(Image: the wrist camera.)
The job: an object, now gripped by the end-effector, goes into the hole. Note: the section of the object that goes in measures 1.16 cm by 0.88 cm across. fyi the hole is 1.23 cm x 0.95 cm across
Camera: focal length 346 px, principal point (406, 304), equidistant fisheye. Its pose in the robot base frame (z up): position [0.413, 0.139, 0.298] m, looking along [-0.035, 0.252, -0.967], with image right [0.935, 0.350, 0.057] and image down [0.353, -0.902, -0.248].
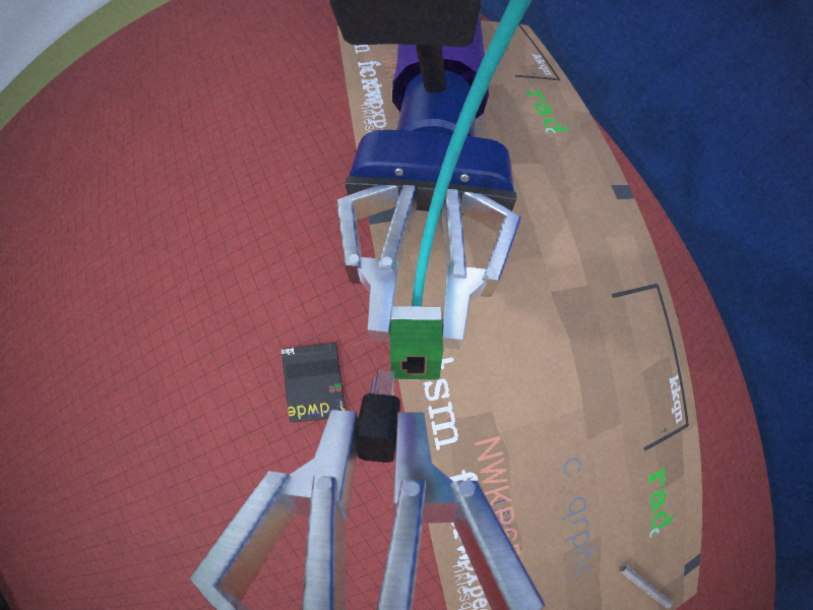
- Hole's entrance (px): (416, 365)
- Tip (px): (386, 380)
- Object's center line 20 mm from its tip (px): (380, 418)
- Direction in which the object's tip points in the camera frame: [0.07, -0.52, 0.85]
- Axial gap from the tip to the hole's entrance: 6.8 mm
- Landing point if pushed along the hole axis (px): (387, 367)
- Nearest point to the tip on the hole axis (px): (416, 379)
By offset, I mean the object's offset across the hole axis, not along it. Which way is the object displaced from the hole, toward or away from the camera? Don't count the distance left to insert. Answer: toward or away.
away
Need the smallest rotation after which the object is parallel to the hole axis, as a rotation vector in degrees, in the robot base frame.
[12, 6, 4]
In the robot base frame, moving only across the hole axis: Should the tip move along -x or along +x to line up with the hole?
+x
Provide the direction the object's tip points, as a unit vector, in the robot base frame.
[-0.15, 0.71, -0.69]
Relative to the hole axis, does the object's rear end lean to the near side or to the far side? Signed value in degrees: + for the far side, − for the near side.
-13.9
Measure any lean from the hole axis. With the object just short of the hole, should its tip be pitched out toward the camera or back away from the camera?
Out toward the camera
